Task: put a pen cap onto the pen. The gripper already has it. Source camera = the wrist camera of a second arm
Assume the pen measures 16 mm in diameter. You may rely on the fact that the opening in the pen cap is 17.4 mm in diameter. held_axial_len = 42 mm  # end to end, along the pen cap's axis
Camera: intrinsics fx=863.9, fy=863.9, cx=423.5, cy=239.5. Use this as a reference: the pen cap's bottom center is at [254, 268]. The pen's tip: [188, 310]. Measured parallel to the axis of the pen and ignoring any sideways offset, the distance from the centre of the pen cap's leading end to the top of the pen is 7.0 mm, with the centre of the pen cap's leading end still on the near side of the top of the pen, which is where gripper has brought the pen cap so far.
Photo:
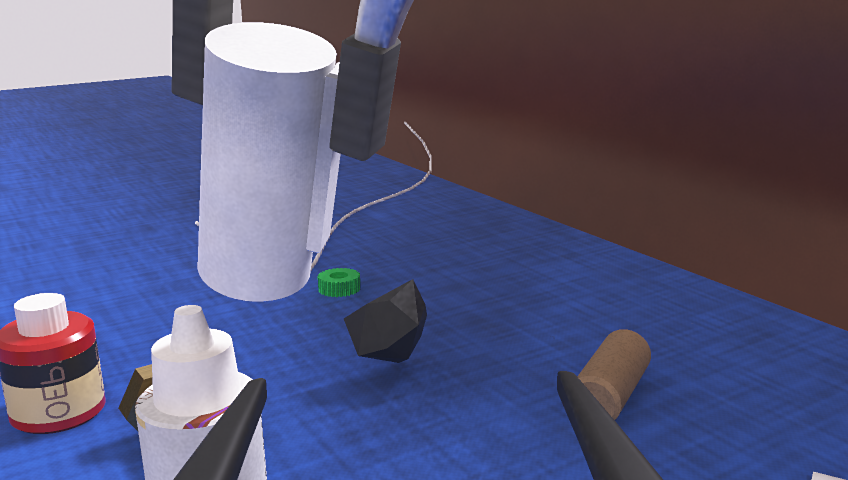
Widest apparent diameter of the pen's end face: 27 px
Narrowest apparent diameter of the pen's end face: 10 px
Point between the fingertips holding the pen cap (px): [276, 119]
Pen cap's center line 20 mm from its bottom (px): [262, 172]
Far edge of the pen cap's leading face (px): [251, 237]
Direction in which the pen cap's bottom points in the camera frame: [-0.17, 0.83, 0.53]
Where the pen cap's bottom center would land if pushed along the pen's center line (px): [257, 304]
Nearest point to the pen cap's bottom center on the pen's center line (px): [183, 273]
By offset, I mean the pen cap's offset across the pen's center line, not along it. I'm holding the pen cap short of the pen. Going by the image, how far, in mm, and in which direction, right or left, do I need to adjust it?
12 mm, left
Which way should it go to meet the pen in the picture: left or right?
Left
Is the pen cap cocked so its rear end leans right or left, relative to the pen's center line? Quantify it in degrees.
6.7° right
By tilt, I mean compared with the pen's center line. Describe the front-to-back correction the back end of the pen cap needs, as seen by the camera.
Leaning away from the camera
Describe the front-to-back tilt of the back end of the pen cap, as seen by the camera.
Leaning toward the camera
